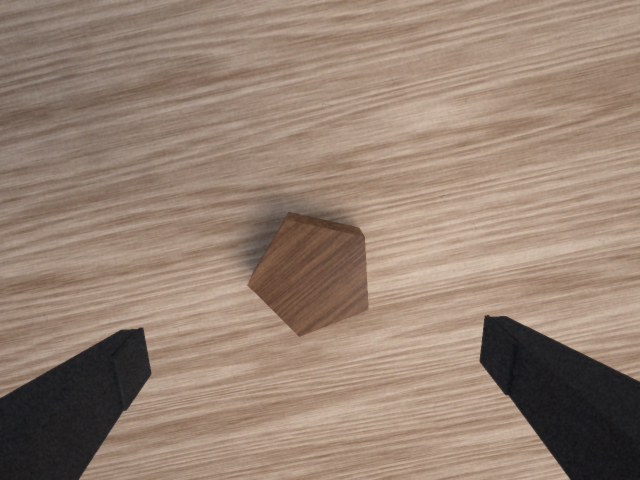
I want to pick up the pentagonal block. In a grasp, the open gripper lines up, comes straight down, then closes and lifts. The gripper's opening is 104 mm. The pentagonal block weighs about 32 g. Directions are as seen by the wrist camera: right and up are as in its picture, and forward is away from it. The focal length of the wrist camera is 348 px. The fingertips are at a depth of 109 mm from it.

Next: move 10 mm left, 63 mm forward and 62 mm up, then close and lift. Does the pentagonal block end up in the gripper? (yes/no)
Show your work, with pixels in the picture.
Open fingertips: (190, 183) and (402, 177)
Their height above the table: 12 mm
Way in: clear.
Between the pads: nothing. They close 9 mm to the side of it.
Answer: no

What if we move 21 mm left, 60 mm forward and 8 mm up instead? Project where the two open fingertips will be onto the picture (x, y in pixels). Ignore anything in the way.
(165, 294) and (380, 287)

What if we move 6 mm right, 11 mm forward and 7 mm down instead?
(179, 360) and (483, 348)

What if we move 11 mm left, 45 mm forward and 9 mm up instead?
(172, 298) and (409, 290)

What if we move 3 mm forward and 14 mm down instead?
(152, 391) and (476, 379)
